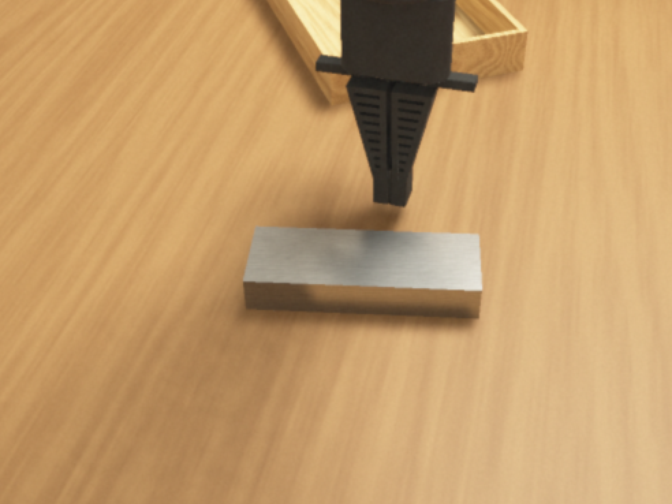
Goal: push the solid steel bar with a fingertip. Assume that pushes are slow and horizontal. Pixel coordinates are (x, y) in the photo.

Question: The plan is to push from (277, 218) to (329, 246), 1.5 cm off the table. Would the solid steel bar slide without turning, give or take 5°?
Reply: No
